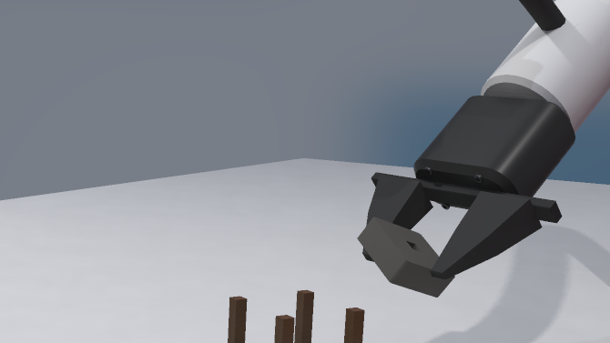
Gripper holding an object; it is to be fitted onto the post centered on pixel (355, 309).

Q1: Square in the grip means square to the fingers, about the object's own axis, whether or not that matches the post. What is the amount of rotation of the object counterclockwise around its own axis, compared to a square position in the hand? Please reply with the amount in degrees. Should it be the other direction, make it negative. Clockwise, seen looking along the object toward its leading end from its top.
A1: -5
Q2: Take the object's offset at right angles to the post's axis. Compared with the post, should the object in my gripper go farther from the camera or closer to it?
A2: It should go closer to the camera.
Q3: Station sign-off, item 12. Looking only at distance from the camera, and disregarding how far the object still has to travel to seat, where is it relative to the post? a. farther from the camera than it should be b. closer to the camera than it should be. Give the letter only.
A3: a
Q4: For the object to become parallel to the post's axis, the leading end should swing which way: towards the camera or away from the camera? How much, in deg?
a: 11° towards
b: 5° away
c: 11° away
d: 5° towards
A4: a
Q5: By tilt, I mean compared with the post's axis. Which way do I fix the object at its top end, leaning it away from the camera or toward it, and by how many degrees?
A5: Away from the camera, 11°
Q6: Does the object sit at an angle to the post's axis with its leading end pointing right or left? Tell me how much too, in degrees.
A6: Left, 32°
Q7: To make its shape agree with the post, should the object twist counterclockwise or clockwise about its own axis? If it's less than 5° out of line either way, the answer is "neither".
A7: neither
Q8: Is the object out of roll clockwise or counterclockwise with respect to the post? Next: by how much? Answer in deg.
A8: Clockwise, 1°
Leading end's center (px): (397, 267)
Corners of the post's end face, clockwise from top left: (346, 308), (356, 307), (364, 310), (354, 311)
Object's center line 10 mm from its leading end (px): (408, 253)
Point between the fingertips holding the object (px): (401, 267)
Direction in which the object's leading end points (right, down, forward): [-0.52, 0.75, 0.41]
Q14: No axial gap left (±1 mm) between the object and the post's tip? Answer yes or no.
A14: No
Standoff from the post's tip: 20.0 mm
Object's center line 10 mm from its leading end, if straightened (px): (398, 249)
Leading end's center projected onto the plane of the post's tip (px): (394, 304)
